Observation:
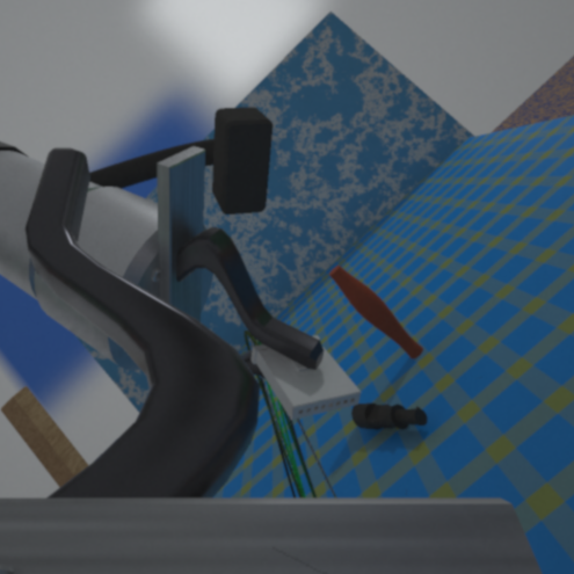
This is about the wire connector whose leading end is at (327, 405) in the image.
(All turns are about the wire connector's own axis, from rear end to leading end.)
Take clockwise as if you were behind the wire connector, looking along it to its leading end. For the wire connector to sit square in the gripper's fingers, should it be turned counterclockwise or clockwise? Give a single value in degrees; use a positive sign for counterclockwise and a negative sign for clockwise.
-5
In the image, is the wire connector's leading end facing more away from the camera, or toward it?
Toward
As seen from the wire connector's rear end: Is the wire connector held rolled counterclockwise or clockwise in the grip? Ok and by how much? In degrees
Counterclockwise, 5°
